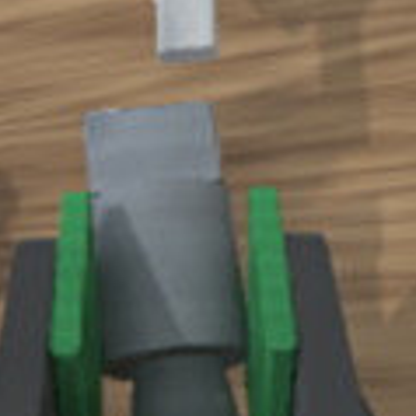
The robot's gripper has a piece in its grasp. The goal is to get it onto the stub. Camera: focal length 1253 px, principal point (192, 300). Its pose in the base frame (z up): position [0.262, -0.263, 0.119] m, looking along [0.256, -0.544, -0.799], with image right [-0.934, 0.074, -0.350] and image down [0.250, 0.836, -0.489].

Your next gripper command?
Tilt the piece's back end 6 deg to the left and 10 deg nearer to the camera, pivoting on its leading end. Roll it 6 deg anticlockwise, as seen from its back end. Shift the piece 4.0 mm to the right and 0.6 mm nearer to the camera. Then slide it straight on.
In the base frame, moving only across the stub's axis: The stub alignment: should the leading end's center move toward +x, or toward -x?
-x
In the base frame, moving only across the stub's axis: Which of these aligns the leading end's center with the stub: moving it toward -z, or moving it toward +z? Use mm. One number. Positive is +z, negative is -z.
-0.8
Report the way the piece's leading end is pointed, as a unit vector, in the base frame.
[-0.04, -0.96, 0.27]
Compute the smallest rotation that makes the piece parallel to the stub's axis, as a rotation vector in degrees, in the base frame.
[12, -1, -2]
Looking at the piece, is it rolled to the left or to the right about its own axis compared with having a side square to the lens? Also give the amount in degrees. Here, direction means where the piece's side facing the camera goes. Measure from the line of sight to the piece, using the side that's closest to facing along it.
Right, 2 deg
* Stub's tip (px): (188, 55)
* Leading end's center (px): (147, 124)
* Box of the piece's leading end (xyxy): [81, 98, 212, 149]
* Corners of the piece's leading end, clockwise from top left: (81, 111), (212, 98), (209, 136), (87, 149)
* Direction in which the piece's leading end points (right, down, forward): [-0.12, -0.95, 0.30]
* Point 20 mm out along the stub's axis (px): (193, 230)
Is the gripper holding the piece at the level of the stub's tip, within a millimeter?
No
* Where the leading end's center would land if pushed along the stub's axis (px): (147, 60)
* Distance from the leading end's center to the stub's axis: 4.1 mm
